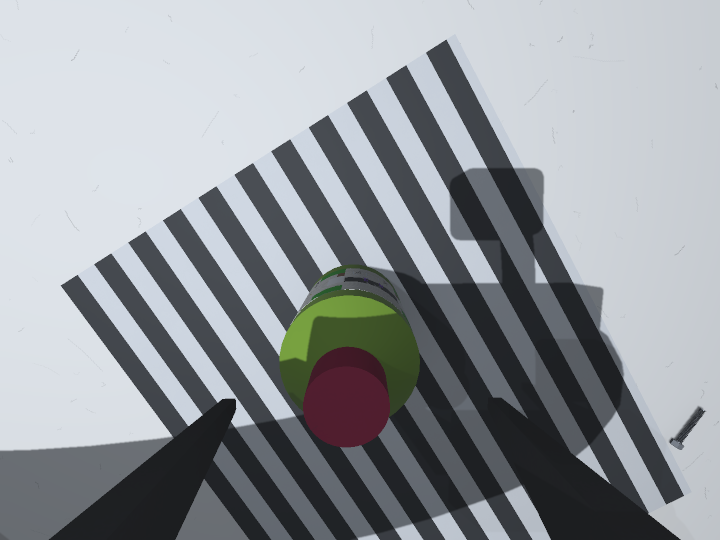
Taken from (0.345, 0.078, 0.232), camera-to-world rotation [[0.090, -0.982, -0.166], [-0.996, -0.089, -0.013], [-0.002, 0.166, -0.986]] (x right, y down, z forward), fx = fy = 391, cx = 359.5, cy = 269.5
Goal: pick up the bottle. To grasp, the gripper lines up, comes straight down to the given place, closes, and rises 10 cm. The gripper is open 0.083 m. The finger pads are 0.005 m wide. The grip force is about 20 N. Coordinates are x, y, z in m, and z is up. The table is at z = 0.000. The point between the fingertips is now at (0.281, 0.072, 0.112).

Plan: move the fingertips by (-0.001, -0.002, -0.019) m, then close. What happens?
It's held firmly, and lifts cleanly.
